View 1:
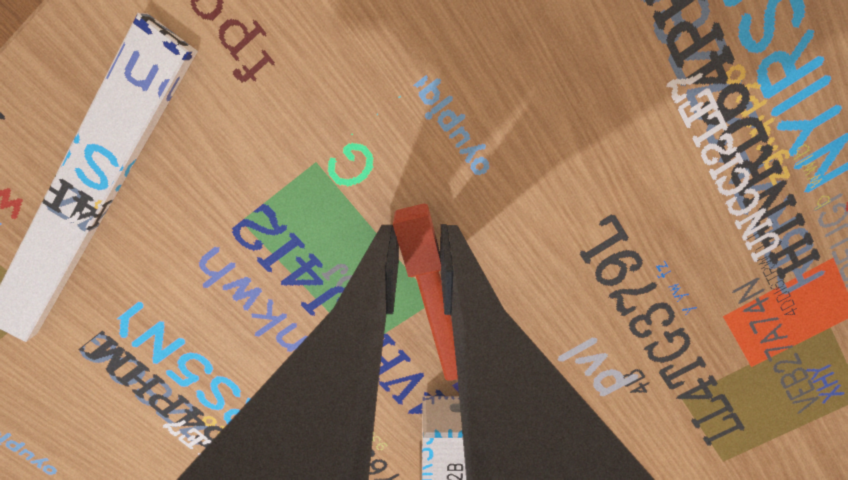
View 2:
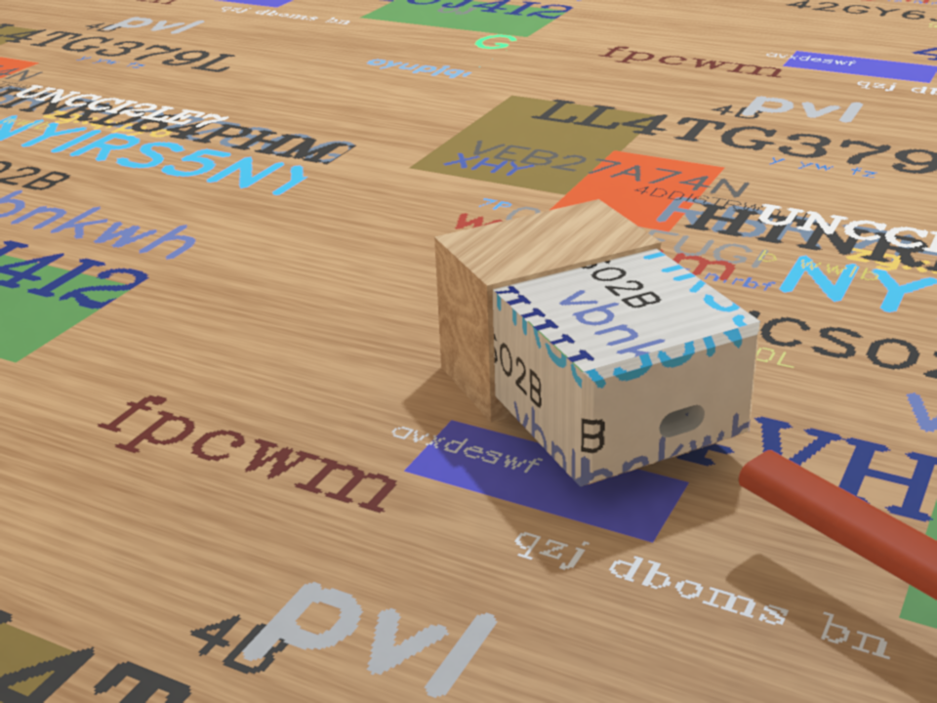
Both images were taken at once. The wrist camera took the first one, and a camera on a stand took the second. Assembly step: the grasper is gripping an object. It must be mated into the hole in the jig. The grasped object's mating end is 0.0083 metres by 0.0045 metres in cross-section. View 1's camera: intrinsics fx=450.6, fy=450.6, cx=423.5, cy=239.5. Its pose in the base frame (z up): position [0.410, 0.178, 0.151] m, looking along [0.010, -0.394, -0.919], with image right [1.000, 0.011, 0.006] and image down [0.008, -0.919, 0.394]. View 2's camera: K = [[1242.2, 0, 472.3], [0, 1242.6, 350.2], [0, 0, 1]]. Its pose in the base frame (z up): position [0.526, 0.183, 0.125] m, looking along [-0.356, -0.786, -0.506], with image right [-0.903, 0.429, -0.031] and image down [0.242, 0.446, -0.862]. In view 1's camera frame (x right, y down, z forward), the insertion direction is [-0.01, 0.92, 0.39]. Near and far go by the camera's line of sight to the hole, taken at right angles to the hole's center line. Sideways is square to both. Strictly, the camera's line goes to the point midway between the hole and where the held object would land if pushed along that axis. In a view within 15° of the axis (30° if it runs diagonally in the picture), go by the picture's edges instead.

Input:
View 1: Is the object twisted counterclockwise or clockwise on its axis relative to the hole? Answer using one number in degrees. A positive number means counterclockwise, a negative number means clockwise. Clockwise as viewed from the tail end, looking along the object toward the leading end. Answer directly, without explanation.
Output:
0
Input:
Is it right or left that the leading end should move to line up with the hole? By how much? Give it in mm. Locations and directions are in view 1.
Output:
2 mm right
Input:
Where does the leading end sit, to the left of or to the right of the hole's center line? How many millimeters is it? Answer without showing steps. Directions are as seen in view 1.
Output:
2 mm left
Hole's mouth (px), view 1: (460, 407)
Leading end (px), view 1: (455, 376)
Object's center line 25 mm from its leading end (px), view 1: (440, 321)
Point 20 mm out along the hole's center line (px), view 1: (462, 367)
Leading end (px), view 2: (754, 467)
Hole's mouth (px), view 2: (682, 421)
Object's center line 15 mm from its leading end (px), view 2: (838, 514)
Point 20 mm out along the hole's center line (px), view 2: (758, 487)
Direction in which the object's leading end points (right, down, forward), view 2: [-0.64, -0.39, 0.66]
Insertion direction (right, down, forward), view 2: [-0.43, -0.45, 0.79]
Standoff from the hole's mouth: 16 mm
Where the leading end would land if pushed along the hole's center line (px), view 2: (695, 416)
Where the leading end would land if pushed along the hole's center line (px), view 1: (453, 408)
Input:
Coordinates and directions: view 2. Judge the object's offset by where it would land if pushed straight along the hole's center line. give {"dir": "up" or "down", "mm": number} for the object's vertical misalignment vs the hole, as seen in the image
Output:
{"dir": "up", "mm": 2}
